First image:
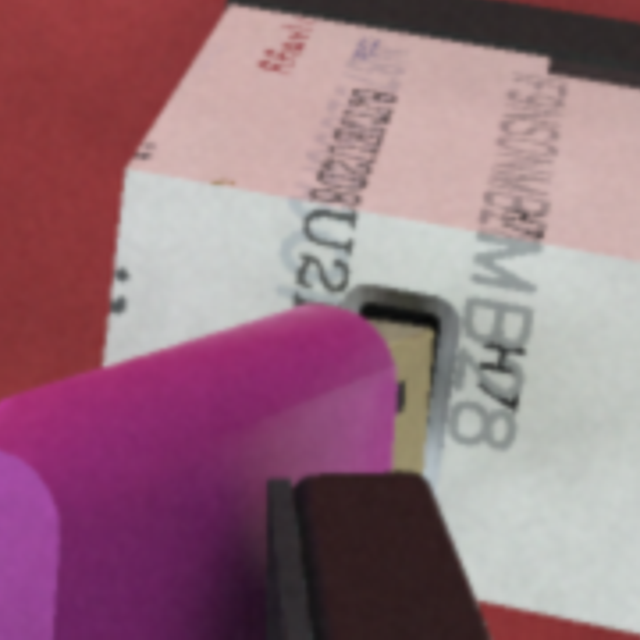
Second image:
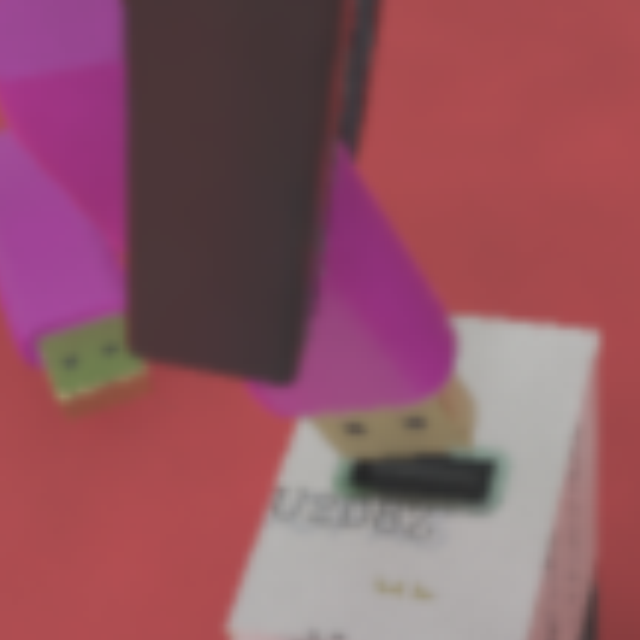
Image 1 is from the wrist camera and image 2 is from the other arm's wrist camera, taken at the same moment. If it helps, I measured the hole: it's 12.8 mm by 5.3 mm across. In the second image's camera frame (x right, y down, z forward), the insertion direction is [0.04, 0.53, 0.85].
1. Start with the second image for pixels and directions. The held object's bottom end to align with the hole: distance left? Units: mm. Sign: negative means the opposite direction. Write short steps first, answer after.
Tip at (409, 431), hole at (421, 473)
Gap along the axis ≈ 4.7 mm
Pushed straight in, it lands at (414, 466)
Its miss has a component of 6.5 px left
Scale that way ≈ 11.48 px/mm
Offset = 6.5 / 11.48 = 0.6 mm
=> -0.6

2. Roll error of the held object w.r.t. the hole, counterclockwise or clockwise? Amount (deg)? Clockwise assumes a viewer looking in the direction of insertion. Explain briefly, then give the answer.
Across its tip, its midline runs from (343, 437) to (476, 425)
Matched to the hole, that would run from (344, 430) to (475, 432)
So it's rolled about 6° counterclockwise
=> counterclockwise, 6°

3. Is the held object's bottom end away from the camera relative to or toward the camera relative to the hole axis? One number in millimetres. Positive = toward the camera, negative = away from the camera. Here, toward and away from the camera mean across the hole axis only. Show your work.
The second image: tip at (409, 431), hole at (421, 473)
The first image: tip at (393, 421), hole at (388, 400)
Let g be the gap along the axis, d the offset away from the second image's camera, and s the offset to the right in the second image
s ≈ -0.6 mm
In the second image it looks 3.7 mm out along the axis: 0.63 g + 0.77 d = 3.7
In the first image it looks 0.6 mm across the axis (right is positive): 0.9 d + 0.43 s = 0.6
Solving: g = 4.7 mm, d = 1.0 mm
=> -1.0

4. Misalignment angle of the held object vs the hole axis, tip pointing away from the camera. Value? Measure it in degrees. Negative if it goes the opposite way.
11

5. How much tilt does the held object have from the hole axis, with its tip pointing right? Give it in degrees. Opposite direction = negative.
16

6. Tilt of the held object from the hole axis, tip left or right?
right
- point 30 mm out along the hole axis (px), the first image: (326, 632)
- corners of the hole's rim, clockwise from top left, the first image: (360, 299), (443, 315), (416, 500), (335, 484)
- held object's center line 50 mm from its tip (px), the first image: (14, 594)
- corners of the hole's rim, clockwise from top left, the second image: (358, 441), (499, 459), (487, 506), (343, 487)
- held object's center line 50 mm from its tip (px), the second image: (113, 50)
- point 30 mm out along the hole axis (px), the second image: (386, 210)
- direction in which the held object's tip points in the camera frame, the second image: [0.29, 0.31, 0.91]
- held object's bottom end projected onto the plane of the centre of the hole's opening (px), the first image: (401, 390)
